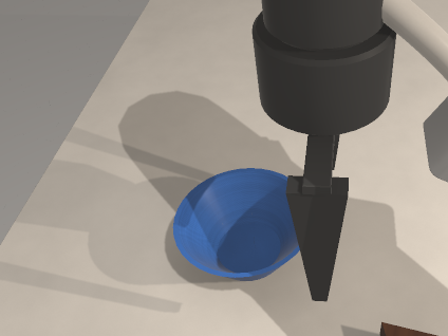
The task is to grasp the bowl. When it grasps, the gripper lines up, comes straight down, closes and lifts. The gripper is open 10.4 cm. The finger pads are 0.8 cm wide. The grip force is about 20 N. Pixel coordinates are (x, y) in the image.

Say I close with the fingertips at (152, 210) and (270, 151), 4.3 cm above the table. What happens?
The fingers miss it, and close on air.
